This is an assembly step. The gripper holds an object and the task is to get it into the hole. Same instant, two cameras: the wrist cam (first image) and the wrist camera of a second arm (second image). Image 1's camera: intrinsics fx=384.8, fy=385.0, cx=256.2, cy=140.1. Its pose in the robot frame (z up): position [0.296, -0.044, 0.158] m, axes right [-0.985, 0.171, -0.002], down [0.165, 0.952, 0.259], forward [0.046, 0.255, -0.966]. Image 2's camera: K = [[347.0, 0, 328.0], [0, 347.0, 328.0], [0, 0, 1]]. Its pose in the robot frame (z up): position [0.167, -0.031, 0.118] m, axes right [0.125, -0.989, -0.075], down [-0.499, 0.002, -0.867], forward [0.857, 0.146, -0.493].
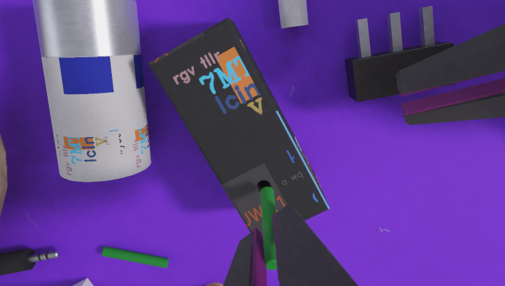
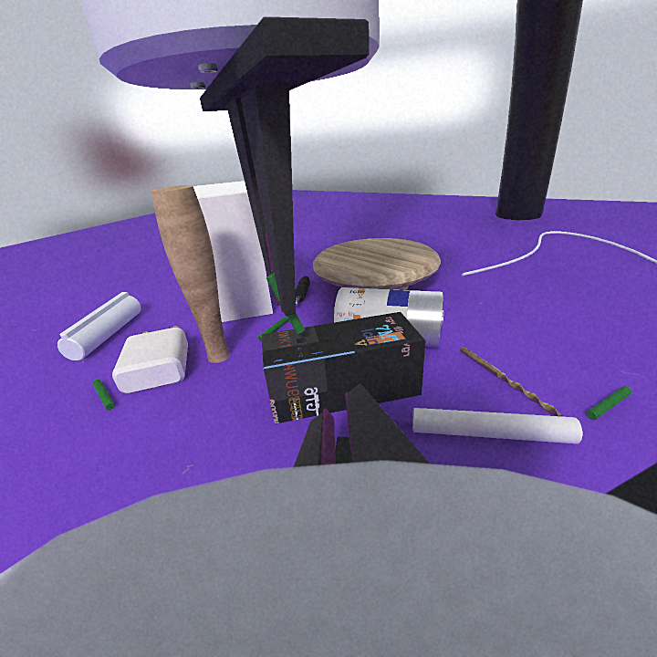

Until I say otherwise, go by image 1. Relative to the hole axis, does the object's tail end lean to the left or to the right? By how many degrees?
right, 1°
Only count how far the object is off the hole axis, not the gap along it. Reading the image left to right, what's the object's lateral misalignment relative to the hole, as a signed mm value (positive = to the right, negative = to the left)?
+1 mm
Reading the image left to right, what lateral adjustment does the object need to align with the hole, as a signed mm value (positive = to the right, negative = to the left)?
-1 mm
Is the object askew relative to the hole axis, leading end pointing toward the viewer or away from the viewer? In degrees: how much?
toward, 20°
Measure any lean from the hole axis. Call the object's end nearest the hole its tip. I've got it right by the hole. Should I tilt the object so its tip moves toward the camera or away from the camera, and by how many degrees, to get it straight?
Tip away from the camera, 20°
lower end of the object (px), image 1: (267, 191)
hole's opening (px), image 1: (263, 187)
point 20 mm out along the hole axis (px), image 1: (264, 212)
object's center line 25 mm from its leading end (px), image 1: (271, 252)
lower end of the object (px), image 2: (300, 331)
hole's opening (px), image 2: (301, 339)
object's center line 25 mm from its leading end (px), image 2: (275, 284)
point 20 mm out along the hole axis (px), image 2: (296, 301)
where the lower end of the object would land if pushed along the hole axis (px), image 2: (302, 341)
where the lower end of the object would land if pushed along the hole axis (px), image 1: (266, 185)
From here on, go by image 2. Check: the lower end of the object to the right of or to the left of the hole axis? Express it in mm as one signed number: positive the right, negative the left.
0
